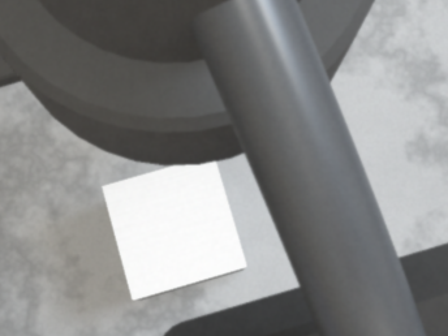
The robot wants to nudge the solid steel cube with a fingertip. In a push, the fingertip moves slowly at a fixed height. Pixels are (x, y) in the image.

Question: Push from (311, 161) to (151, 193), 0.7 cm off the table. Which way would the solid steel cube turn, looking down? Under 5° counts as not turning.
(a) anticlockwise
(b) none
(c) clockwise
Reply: a
